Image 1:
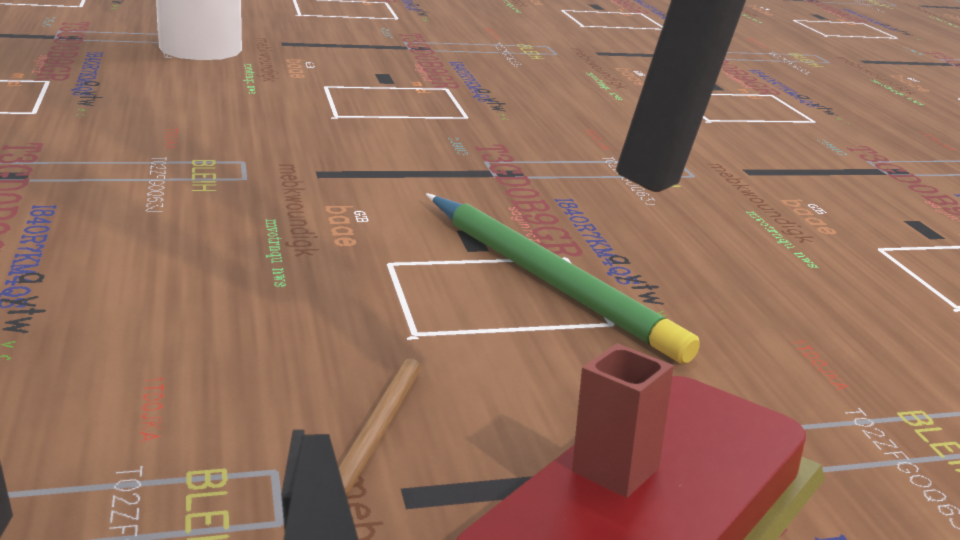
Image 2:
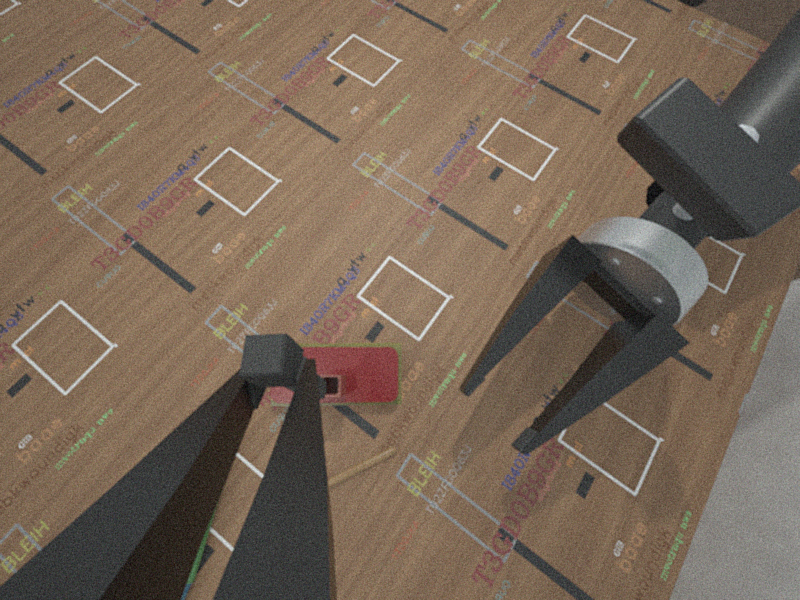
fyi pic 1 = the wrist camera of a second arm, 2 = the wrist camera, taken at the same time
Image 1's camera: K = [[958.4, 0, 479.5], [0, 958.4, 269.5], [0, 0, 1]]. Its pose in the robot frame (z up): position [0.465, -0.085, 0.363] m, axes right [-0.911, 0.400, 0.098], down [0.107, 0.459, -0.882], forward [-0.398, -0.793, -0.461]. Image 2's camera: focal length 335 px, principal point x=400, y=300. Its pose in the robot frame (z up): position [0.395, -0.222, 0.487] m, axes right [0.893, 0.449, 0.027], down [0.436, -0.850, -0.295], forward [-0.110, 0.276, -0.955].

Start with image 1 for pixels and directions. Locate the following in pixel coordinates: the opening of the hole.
x=628, y=366
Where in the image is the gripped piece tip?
x=646, y=178
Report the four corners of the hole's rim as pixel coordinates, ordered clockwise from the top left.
x=590, y=367, x=619, y=347, x=665, y=365, x=638, y=386
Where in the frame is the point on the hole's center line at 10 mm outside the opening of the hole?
x=632, y=326
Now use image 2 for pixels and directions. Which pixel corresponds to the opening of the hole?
x=329, y=385
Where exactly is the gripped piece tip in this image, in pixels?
x=316, y=389
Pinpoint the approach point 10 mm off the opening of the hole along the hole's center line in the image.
x=327, y=386
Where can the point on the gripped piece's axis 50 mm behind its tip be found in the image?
x=286, y=369
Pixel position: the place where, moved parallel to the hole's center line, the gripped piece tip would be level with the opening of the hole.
x=330, y=387
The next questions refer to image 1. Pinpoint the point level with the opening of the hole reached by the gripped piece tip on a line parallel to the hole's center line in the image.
x=624, y=365
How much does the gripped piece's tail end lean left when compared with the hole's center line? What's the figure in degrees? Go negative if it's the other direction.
-12
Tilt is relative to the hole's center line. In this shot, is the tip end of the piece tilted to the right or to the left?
It's tilted to the left.
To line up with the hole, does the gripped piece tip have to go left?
No
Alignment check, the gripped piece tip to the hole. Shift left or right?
Right
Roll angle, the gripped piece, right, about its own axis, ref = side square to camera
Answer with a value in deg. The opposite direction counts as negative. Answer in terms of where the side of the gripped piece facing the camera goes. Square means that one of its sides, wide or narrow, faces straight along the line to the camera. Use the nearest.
-22
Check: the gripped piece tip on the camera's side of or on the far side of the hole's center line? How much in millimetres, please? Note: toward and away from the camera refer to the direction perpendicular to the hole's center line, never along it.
0 mm
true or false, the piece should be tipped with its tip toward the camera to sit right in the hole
true
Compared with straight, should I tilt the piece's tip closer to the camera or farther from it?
Closer to the camera.
